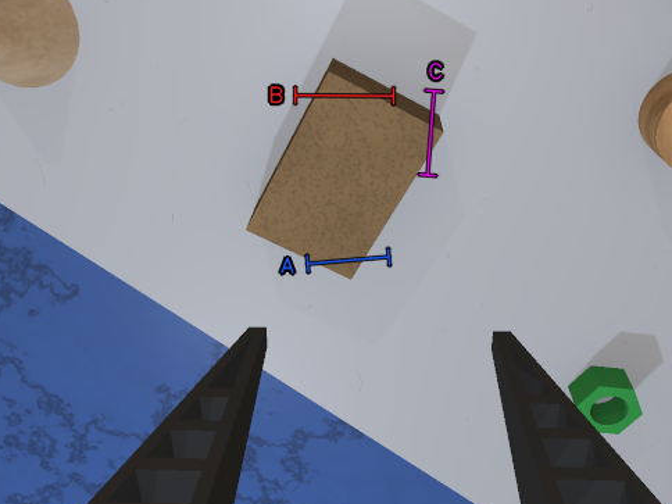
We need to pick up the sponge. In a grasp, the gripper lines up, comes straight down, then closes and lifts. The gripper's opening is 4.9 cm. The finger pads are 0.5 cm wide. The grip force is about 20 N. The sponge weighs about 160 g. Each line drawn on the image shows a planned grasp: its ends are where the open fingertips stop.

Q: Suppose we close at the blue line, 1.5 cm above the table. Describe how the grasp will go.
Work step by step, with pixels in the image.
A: Open fingertips: (307, 263) and (388, 256)
Way in: clear.
The fingers overlap it by 1.4 cm from their tips.
They meet a corner or a slope.
That's too steep for friction to hold.
Answer: It slips out as the fingers close.
